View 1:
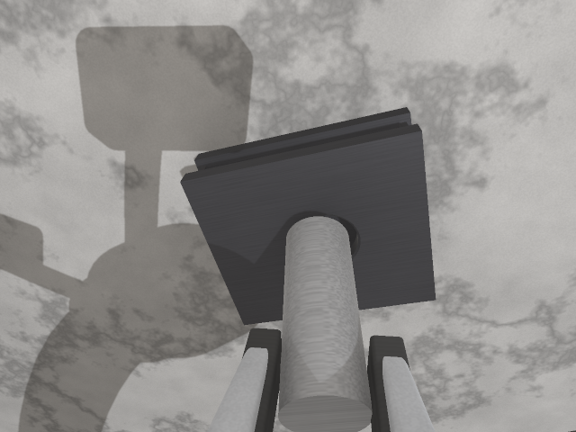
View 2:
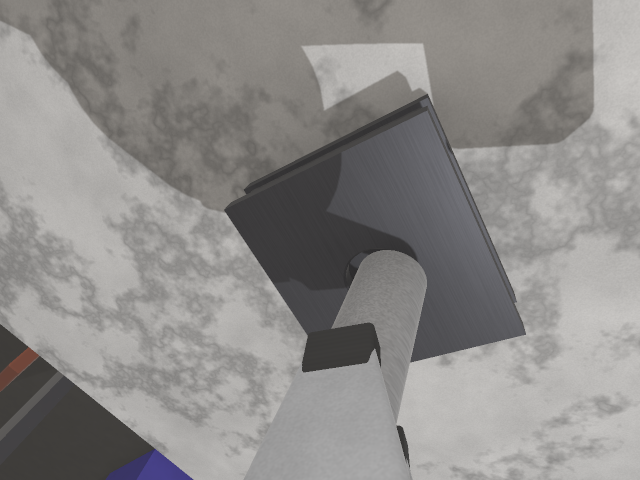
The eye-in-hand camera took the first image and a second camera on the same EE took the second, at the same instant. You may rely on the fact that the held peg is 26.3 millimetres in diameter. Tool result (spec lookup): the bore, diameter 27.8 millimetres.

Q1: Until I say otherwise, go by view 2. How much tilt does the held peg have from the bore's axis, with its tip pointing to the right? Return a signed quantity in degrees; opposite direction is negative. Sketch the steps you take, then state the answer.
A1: Tip at [391, 279]
20 mm back along its center line: [380, 313]
If it were straight, that would be at [387, 311]
The difference has a component of 6.5 px to the left
At about 2.97 px/mm, that's 6.5 / 2.97 = 2.2 mm
Its rear end leans asin(2.2 / 20) = 6° that way, so its tip points to the right
So: 6
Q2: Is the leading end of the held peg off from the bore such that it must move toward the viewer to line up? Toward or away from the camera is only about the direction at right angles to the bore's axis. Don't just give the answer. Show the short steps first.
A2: View 2: tip at [391, 279], bore at [379, 280]
View 1: tip at [317, 240], bore at [326, 242]
Let g be the gap along the axis, d the offset away from view 2's camera, and s the offset to the right in view 2
s ≈ 4.5 mm
In view 2 it looks -1.2 mm out along the axis: 0.56 g + 0.83 d - 0.02 s = -1.2
In view 1 it looks -4.0 mm across the axis (right is positive): 0.92 d + 0.39 s = -4.0
Solving: g = 7.3 mm, d = -6.3 mm
So: No
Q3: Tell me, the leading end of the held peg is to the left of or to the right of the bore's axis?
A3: Right
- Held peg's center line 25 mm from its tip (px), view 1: [319, 286]
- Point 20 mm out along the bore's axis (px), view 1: [327, 272]
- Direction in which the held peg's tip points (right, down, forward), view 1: [0.03, -0.64, 0.77]
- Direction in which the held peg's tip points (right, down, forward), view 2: [0.33, -0.52, 0.79]
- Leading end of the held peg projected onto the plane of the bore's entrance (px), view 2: [393, 269]
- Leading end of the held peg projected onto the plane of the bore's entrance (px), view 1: [317, 230]
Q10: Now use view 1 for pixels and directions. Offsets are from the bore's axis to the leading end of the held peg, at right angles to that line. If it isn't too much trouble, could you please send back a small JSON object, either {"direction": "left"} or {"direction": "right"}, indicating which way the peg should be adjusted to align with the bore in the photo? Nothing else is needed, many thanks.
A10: {"direction": "right"}
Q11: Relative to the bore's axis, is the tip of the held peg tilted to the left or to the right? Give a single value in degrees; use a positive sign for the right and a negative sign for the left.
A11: -2
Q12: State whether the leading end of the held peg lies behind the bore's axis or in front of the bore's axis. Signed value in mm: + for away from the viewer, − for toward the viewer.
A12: -6.5
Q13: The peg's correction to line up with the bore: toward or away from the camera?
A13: Away
